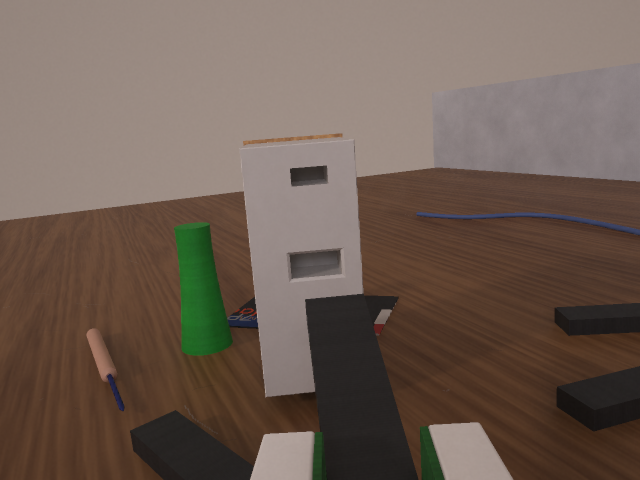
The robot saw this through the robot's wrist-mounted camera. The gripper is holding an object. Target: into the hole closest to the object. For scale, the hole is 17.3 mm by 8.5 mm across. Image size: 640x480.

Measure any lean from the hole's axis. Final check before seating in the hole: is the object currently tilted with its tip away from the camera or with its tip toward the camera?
It is tilted with its tip 17° toward the camera.
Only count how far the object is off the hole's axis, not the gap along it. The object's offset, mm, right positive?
2 mm
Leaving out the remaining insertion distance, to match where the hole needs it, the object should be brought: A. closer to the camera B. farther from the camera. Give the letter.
A
